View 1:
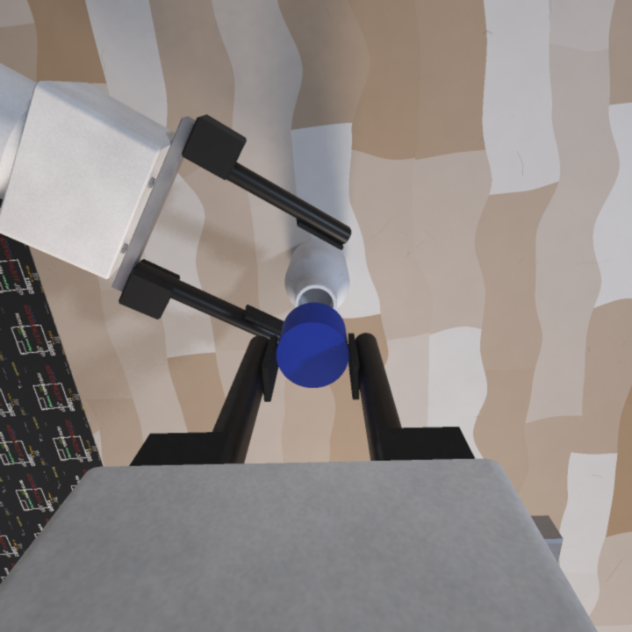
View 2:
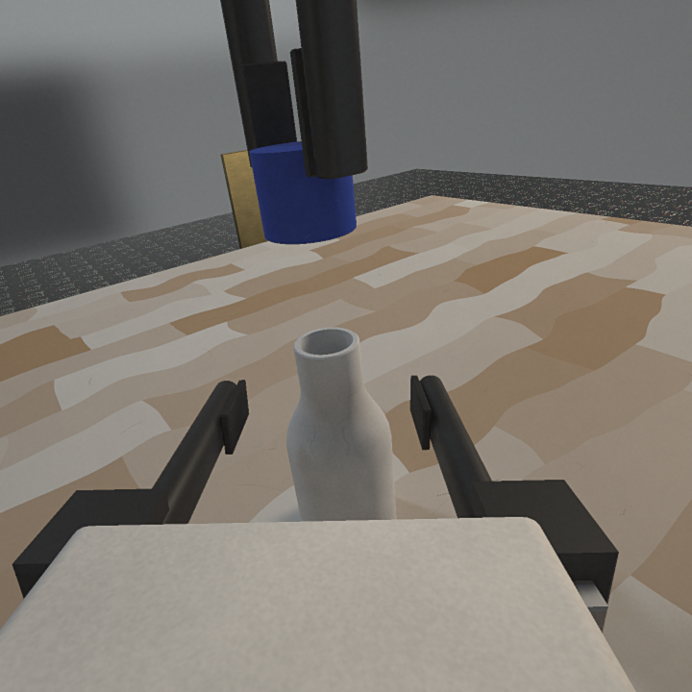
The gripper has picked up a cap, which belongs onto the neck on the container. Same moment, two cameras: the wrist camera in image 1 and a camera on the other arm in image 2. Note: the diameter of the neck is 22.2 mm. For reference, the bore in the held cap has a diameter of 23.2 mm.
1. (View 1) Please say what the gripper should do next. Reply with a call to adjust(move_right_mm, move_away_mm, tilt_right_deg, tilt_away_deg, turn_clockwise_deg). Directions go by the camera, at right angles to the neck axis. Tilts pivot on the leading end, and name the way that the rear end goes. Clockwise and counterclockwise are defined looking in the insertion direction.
adjust(0.0, 0.4, 0, 0, 0)
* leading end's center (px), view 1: (314,332)
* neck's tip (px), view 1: (315,305)
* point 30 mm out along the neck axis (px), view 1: (314,326)
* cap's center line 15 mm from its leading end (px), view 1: (313,346)
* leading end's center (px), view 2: (310,231)
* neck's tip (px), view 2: (326,341)
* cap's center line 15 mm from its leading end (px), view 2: (303,177)
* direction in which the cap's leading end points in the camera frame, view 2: [0.10, 0.87, 0.48]
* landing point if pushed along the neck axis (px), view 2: (325,341)
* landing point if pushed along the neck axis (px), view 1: (315,304)
